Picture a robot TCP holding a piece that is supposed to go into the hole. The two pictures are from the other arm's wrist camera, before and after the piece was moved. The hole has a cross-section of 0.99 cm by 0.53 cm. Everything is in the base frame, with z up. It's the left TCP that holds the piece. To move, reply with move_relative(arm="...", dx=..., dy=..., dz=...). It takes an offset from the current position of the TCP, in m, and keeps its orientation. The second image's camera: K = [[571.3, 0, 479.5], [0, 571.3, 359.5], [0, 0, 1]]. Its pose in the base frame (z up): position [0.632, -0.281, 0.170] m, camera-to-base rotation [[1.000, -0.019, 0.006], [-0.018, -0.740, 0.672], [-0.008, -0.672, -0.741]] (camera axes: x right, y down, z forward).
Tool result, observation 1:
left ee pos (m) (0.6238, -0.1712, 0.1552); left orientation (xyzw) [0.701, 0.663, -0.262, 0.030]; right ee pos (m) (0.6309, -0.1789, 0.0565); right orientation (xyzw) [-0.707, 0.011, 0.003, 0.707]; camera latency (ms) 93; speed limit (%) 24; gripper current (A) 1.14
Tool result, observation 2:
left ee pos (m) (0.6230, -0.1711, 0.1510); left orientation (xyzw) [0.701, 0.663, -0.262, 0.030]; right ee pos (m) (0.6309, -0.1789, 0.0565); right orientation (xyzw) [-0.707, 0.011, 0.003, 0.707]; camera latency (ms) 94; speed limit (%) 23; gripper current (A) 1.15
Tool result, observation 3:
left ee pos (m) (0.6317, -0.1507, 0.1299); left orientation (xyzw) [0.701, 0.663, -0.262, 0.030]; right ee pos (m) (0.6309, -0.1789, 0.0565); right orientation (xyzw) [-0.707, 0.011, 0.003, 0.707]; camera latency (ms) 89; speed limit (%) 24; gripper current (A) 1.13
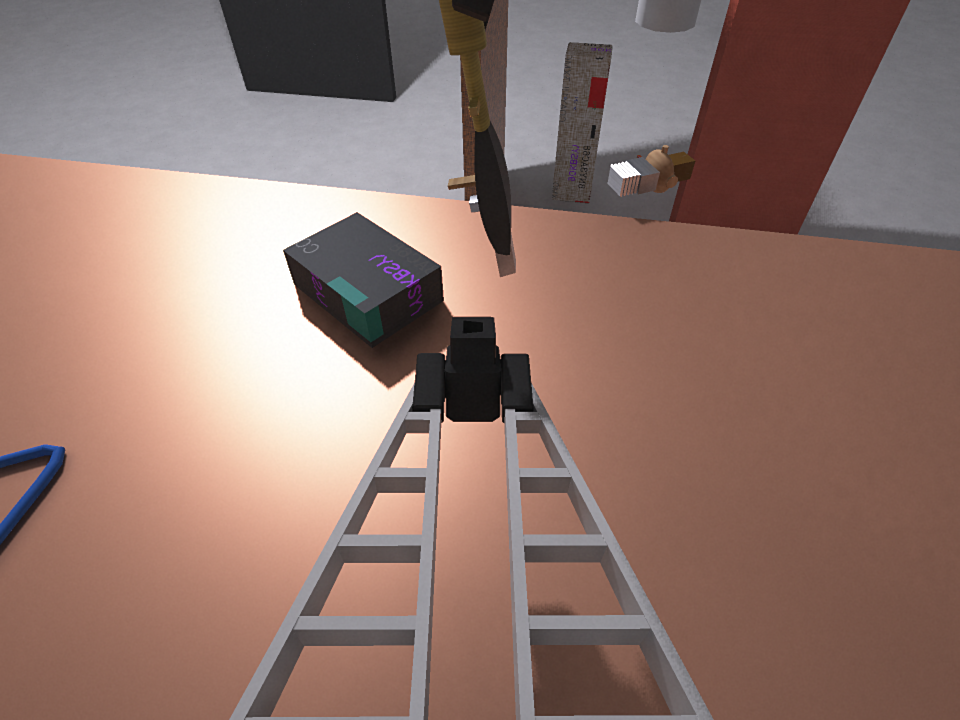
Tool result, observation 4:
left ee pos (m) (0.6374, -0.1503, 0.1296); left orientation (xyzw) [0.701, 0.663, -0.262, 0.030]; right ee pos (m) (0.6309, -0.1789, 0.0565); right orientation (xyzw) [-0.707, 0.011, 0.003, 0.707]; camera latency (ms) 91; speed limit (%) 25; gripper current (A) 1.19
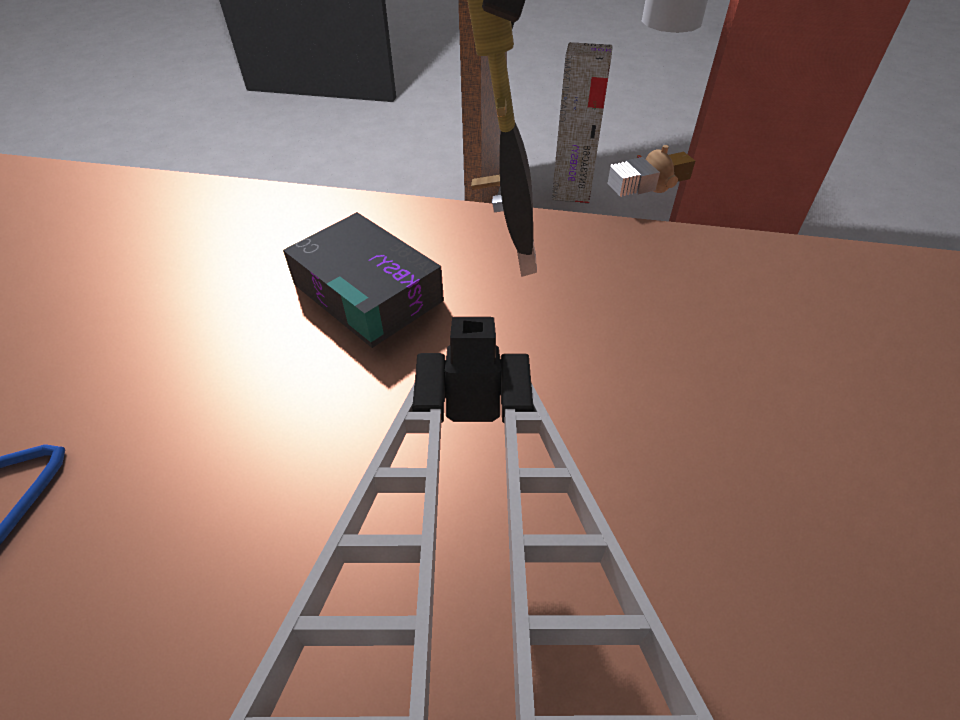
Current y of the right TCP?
-0.1789 m
